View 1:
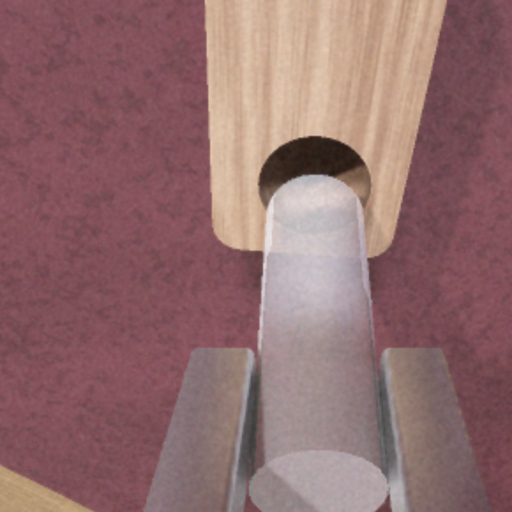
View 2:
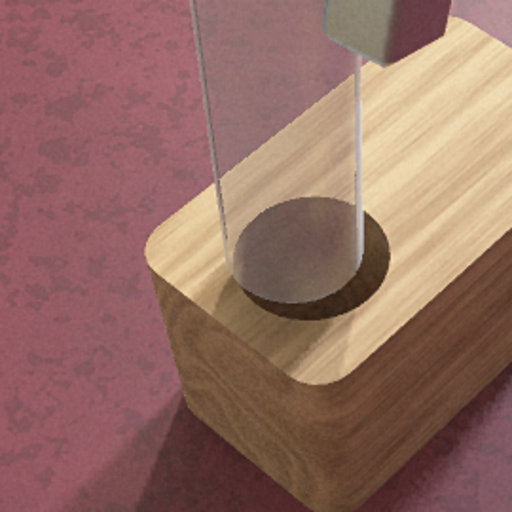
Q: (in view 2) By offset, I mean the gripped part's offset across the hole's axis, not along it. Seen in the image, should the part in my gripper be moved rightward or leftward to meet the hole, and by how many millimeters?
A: Rightward, 2.7 mm
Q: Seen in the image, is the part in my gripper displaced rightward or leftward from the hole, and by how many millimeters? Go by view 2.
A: Leftward, 2.7 mm
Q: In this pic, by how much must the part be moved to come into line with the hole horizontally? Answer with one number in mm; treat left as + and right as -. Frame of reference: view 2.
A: -2.7 mm
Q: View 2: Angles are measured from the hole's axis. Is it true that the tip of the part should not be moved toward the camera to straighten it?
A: Yes
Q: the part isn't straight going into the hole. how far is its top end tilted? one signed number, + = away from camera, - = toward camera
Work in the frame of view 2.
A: +2°
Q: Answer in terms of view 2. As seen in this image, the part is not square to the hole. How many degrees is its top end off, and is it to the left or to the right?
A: 2 degrees, to the right
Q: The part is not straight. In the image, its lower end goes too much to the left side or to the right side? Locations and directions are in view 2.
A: left
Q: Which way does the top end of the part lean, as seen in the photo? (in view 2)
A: Right
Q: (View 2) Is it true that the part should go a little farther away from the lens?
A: Yes
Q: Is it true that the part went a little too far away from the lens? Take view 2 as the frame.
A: No
